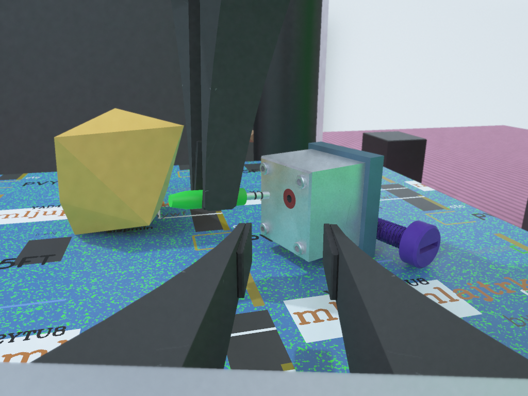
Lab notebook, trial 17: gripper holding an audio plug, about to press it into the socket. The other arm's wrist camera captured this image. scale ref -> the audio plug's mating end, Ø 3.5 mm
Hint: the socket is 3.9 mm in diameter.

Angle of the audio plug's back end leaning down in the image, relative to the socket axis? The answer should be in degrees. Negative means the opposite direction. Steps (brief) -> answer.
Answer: Leading end at (268, 195)
30 mm back along its center line: (210, 198)
If it were straight, that would be at (212, 206)
The difference has a component of 8.0 px up in the image
At about 2.29 px/mm, that's 8.0 / 2.29 = 3.5 mm
Its back end leans asin(3.5 / 30) = 7° that way, so its leading end points down in the image
So: -7
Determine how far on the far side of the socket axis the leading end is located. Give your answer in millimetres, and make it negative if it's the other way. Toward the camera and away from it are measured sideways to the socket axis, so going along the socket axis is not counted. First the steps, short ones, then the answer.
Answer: Leading end at (268, 195), socket at (289, 198)
Gap along the axis ≈ 10.0 mm
Pushed straight in, it lands at (285, 191)
Its miss has a component of 1.9 px farther from the camera
Scale that way ≈ 1.19 px/mm
Offset = 1.9 / 1.19 = 1.6 mm
So: +1.6
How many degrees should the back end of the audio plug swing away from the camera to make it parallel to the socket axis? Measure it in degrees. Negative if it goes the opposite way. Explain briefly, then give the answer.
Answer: If it were straight, the audio plug would be seen about 57° from end-on
It's seen about 58° from end-on
Its back end leans 58 - 57 = 1° farther from the camera, so its leading end points closer to the camera
So: -1
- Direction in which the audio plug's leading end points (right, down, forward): [0.86, -0.06, 0.51]
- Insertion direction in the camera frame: [0.83, -0.17, 0.53]
